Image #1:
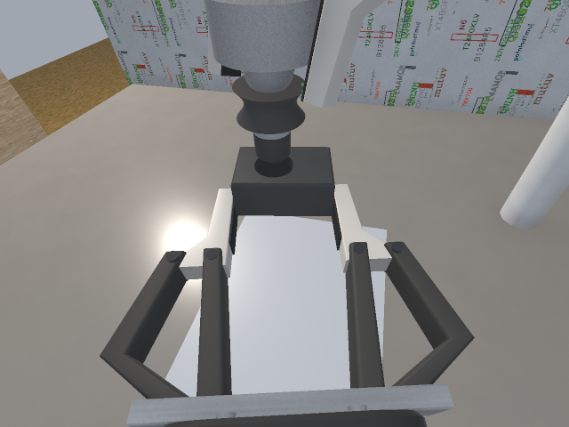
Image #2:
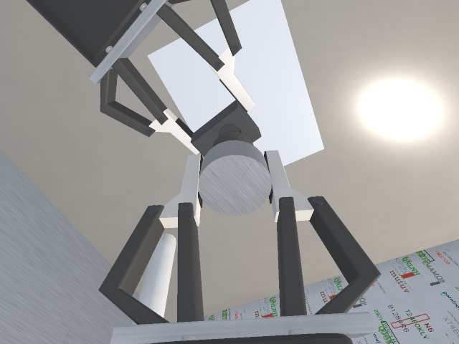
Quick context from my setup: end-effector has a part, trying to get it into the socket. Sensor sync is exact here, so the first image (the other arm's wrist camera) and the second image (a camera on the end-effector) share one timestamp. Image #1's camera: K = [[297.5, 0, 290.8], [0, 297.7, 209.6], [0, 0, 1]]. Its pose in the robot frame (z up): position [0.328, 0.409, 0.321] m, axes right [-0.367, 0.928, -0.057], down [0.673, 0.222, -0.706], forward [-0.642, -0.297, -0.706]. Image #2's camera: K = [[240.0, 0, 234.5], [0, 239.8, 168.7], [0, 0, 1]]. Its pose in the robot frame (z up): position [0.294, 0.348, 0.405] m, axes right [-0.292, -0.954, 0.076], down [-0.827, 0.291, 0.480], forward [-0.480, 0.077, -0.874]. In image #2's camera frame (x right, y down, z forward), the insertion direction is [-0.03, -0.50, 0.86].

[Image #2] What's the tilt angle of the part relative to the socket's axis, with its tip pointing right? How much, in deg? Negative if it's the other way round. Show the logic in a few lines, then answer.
Tip at (232, 140)
50 mm back along its center line: (234, 179)
If it were straight, that would be at (234, 178)
The difference has a component of 0.2 px left
At about 1.9 px/mm, that's 0.2 / 1.9 = 0.1 mm
Its tail end leans asin(0.1 / 50) = 0° that way
=> 0

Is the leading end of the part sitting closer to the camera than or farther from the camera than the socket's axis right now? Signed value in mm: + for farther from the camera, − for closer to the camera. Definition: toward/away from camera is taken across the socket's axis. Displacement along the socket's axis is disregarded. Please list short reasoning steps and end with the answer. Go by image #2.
Image #2: tip at (232, 140), socket at (229, 135)
Image #1: tip at (273, 152), socket at (274, 164)
Let g be the gap along the axis, d the offset away from image #2's camera, and s the offset to the right in image #2
s ≈ 1.9 mm
In image #2 it looks 3.8 mm out along the axis: 0.38 g + 0.93 d - 0.01 s = 3.8
In image #1 it looks 5.6 mm out along the axis: 0.8 g + 0.45 d + 0.39 s = 5.6
Solving: g = 4.9 mm, d = 2.1 mm
=> 2.1
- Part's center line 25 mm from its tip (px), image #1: (270, 97)
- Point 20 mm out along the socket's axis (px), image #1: (271, 124)
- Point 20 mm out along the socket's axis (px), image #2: (230, 147)
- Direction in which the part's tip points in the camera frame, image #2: [-0.03, -0.50, 0.86]
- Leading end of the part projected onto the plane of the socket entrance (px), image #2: (232, 138)
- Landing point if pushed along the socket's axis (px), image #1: (273, 161)
